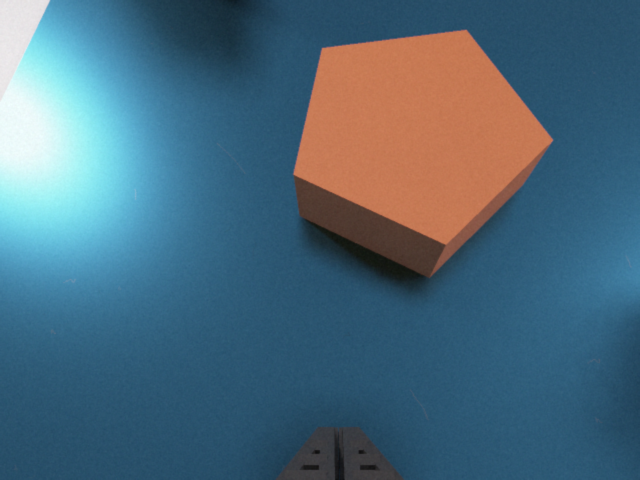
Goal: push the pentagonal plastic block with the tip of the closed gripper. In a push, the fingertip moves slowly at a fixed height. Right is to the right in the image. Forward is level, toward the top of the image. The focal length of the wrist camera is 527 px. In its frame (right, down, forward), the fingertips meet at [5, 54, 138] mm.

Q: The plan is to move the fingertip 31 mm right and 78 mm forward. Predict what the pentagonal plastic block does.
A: It slides, and turns counterclockwise by about 20° (seen from above).

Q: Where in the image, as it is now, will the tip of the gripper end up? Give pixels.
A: [432, 182]

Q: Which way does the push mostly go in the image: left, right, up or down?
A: up

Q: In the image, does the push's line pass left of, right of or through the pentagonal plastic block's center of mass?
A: Right of it
